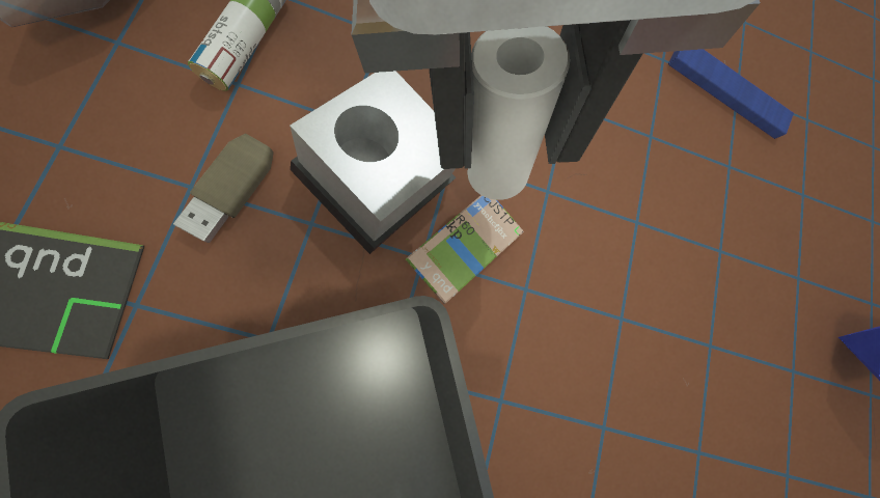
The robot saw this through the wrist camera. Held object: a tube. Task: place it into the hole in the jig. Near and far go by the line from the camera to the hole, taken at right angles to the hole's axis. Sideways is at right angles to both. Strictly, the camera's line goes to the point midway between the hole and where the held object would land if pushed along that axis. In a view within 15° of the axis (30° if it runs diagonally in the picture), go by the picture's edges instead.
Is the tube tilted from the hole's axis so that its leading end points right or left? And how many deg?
18° right

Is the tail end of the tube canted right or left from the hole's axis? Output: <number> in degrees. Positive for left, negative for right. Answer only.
+18
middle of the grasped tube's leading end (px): [498, 172]
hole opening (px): [367, 133]
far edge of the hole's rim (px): [381, 109]
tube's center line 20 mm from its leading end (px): [504, 138]
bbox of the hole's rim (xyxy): [334, 105, 398, 162]
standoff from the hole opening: 4.5 mm
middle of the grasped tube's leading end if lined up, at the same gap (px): [368, 125]
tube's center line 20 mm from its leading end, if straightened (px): [525, 141]
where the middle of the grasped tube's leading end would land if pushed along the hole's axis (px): [492, 177]
